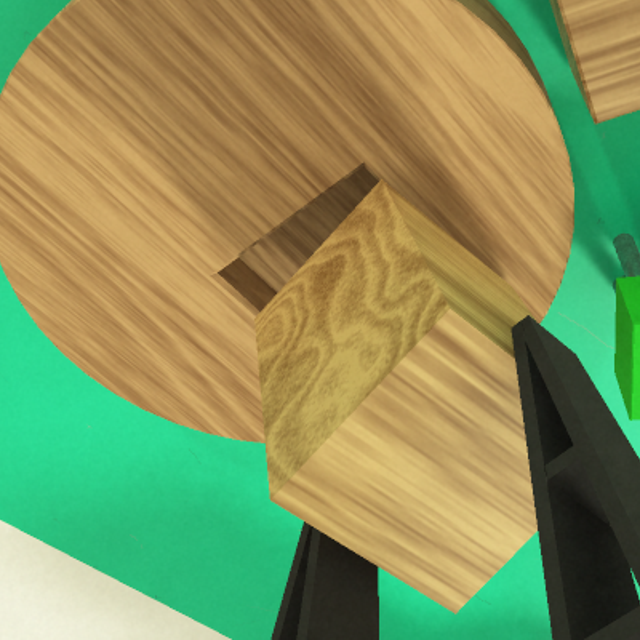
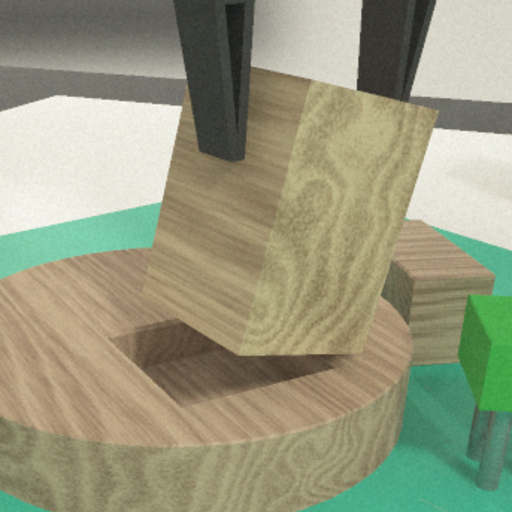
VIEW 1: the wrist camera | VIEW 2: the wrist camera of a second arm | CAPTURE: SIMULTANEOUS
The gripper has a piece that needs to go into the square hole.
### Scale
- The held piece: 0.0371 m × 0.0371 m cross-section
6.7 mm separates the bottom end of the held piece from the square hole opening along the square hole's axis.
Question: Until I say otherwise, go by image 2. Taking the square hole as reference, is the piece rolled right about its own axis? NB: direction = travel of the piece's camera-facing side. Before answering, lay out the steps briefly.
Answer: Across its leading end, its midline runs from [186, 323] to [307, 325]
Matched to the square hole, that would run from [181, 320] to [313, 328]
So it's rolled about 7° right
Answer: yes

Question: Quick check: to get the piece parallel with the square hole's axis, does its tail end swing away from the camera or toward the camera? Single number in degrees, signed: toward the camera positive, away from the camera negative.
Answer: 8

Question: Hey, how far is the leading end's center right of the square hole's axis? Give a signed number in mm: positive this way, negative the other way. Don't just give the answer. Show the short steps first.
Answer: Leading end at [250, 324], square hole at [218, 349]
Gap along the axis ≈ 6.7 mm
Pushed straight in, it lands at [249, 350]
Its miss has a component of 30.9 px right
Scale that way ≈ 4.27 px/mm
Offset = 30.9 / 4.27 = 7.2 mm
Answer: 7.2

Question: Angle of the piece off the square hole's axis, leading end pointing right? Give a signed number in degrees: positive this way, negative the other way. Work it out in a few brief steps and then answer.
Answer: Leading end at [250, 324]
50 mm back along its center line: [309, 101]
If it were straight, that would be at [260, 98]
The difference has a component of 51.1 px right
At about 4.88 px/mm, that's 51.1 / 4.88 = 10.5 mm
Its tail end leans asin(10.5 / 50) = 12° that way, so its leading end points left
Answer: -12
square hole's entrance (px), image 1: [352, 286]
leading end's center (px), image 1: [386, 302]
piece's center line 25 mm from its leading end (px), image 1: [412, 367]
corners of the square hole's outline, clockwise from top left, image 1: [216, 275], [363, 168], [486, 297], [342, 388]
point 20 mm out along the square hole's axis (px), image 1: [347, 349]
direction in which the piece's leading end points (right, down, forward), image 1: [-0.20, -0.31, 0.93]
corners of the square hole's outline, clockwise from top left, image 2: [107, 334], [246, 305], [337, 365], [183, 404]
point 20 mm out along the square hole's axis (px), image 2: [220, 269]
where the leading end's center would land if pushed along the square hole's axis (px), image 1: [387, 282]
